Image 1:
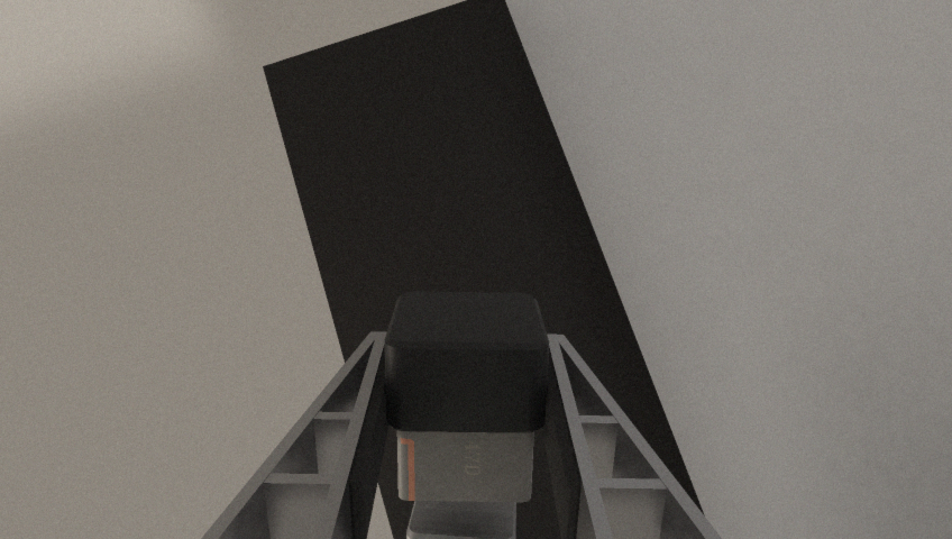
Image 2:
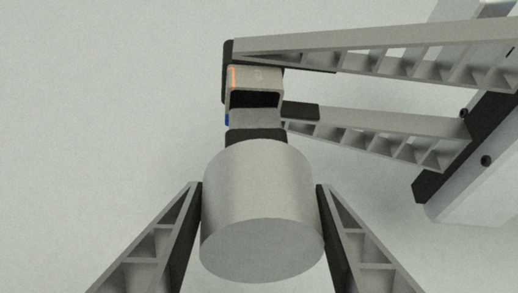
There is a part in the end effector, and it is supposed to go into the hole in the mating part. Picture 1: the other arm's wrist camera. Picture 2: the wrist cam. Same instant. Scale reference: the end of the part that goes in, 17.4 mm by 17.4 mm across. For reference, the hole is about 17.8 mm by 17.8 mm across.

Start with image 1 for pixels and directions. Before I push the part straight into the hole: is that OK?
Not yet. Twist the part 5° clockwise, as seen from its tail end. Then slide it straight in.

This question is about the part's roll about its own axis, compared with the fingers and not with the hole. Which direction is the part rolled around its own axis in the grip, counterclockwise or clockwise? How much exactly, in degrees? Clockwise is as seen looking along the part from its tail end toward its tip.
2° clockwise
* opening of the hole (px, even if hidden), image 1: [465, 463]
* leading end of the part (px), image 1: [464, 503]
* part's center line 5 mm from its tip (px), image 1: [464, 528]
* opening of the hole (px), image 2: [253, 108]
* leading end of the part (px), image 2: [253, 124]
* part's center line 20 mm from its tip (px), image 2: [256, 170]
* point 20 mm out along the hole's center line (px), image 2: [255, 151]
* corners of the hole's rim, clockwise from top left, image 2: [230, 89], [281, 91], [273, 126], [227, 124]
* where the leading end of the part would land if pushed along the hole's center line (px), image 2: [252, 108]
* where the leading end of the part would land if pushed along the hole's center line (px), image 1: [465, 462]
